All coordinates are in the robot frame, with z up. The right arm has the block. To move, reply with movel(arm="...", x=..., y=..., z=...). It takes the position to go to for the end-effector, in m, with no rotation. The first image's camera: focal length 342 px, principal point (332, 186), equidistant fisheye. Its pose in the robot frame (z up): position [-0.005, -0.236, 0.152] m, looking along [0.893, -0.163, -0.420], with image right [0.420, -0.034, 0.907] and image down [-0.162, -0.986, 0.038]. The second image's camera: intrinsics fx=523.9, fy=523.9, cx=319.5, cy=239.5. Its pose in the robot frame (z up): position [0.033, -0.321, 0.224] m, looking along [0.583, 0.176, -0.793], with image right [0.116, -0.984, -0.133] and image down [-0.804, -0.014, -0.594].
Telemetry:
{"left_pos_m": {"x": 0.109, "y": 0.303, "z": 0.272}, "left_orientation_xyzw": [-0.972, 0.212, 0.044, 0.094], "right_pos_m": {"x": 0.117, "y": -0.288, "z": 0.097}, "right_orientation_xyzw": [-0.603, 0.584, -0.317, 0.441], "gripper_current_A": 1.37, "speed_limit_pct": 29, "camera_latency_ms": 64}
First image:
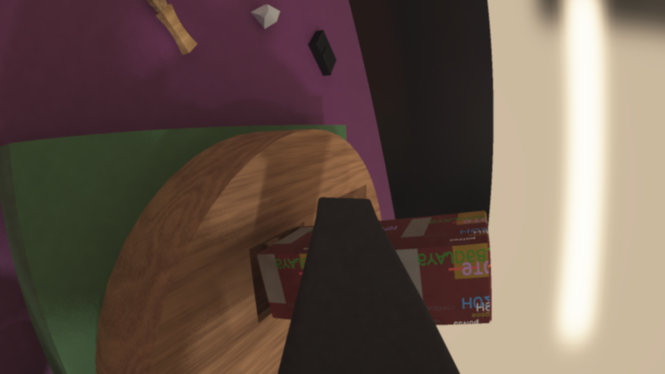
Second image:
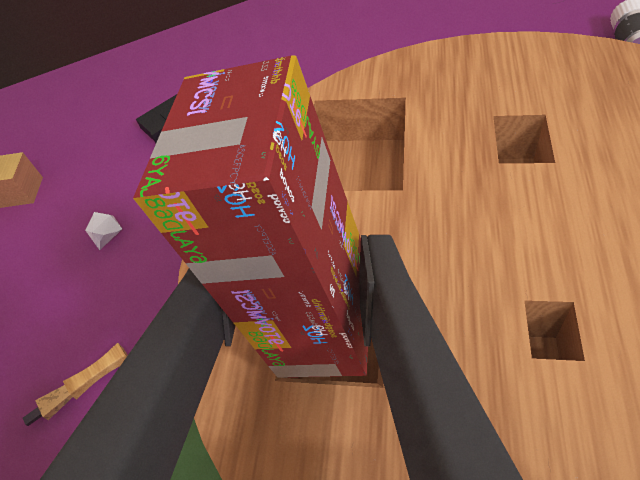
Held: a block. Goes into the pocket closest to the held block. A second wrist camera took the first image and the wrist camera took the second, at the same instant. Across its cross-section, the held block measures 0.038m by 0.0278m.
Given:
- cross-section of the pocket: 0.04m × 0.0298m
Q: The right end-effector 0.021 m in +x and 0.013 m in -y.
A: movel(arm="right", x=0.138, y=-0.301, z=0.097)
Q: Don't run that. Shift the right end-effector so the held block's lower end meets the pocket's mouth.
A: movel(arm="right", x=0.120, y=-0.290, z=0.093)
